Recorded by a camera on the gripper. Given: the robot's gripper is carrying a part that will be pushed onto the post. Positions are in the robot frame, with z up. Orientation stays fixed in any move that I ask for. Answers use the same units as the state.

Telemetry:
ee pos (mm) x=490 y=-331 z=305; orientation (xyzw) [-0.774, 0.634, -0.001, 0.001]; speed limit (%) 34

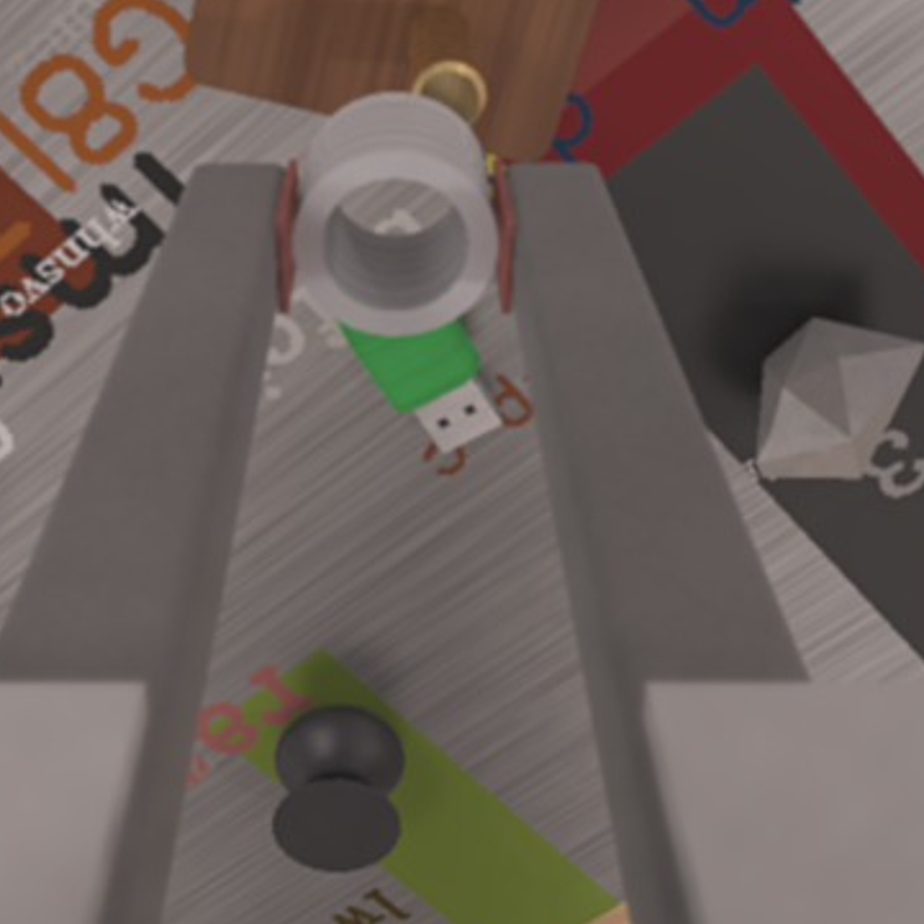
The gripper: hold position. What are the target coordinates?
x=490 y=-331 z=305
